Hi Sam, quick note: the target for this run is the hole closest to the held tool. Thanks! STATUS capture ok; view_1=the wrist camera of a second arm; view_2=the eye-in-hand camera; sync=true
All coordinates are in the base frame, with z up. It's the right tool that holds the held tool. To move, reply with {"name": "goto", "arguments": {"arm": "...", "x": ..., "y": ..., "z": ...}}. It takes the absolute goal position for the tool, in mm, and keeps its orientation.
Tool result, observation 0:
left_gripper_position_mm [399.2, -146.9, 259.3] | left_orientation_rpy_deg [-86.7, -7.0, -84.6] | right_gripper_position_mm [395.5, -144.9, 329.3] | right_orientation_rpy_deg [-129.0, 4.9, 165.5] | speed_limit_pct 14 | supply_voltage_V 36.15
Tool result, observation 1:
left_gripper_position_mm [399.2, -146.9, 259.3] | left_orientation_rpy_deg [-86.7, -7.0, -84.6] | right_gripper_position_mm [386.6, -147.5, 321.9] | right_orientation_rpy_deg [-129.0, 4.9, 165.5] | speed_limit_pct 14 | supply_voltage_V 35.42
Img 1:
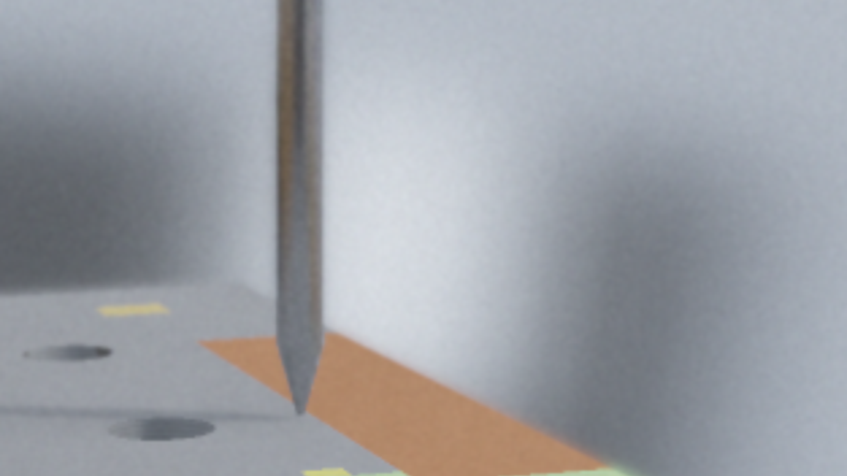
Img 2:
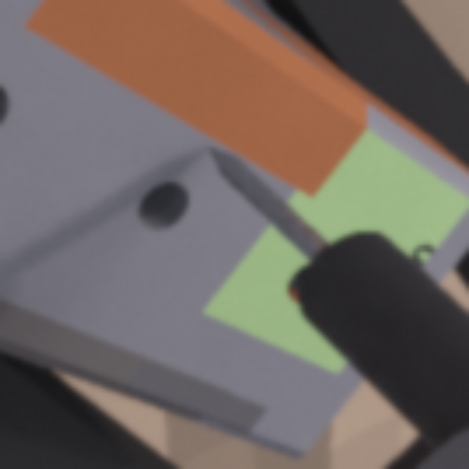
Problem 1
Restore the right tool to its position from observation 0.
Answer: {"name": "goto", "arguments": {"arm": "right", "x": 395.5, "y": -144.9, "z": 329.3}}
